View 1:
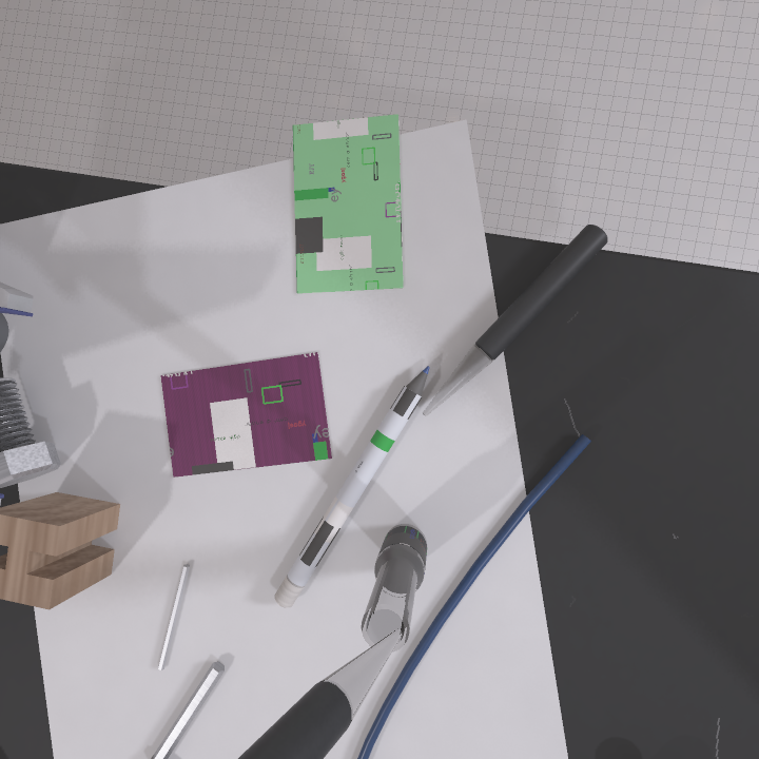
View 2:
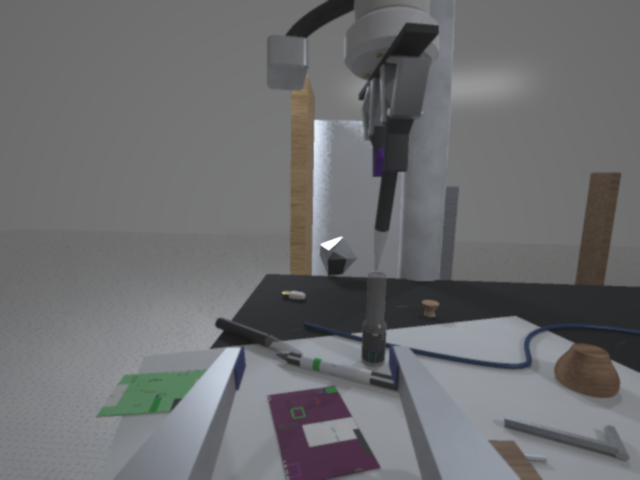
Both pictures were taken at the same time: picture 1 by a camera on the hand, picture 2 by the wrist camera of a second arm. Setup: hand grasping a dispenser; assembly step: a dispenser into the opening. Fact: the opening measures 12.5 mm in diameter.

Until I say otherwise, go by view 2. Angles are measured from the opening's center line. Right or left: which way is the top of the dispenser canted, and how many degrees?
Right, 5 degrees
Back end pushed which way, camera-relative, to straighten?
Away from the camera.
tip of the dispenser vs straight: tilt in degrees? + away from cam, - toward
+18°
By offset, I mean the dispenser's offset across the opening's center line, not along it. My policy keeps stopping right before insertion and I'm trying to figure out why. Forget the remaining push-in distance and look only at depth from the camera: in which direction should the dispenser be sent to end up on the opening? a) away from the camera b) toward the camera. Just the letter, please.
b
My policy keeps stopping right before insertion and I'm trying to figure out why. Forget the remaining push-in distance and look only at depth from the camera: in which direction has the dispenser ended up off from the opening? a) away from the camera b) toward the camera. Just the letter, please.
a
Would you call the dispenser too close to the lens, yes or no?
No
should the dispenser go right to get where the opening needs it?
yes
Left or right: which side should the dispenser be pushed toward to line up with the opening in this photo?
right
